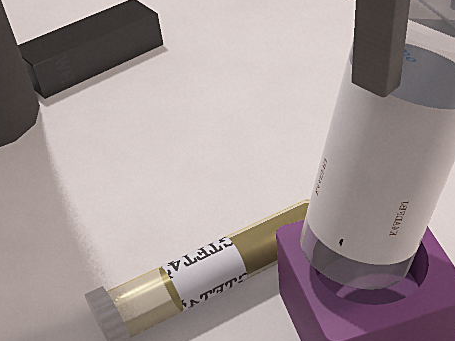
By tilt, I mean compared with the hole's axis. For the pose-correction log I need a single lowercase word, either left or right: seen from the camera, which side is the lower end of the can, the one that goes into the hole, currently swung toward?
left
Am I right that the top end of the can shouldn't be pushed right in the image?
Yes
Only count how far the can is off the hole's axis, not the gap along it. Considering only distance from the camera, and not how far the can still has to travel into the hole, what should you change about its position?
Move it farther from the camera
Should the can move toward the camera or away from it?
away
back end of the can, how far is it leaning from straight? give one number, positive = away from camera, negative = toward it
+10°
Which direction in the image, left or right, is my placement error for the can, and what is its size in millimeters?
Left, 6.5 mm
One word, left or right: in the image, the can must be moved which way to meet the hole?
right
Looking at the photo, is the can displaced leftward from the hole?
Yes
